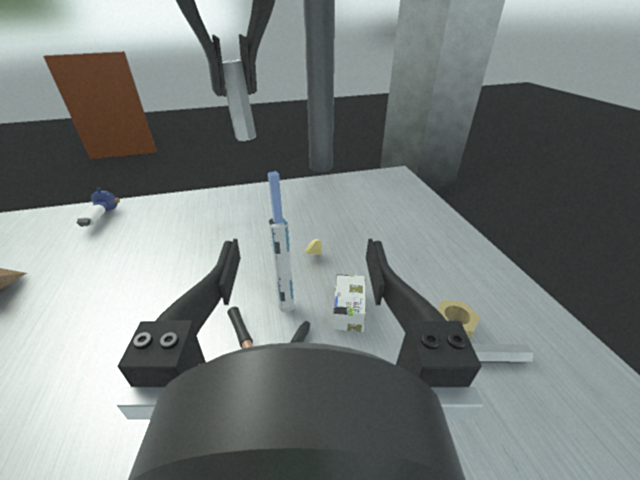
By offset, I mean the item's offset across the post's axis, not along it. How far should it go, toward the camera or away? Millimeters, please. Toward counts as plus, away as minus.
+17 mm
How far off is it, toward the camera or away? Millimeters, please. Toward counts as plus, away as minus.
-17 mm
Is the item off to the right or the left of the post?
It's off to the left.
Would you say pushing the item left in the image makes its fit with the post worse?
Yes
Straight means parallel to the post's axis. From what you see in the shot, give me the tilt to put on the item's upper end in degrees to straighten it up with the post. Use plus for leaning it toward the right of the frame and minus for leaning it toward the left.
4°
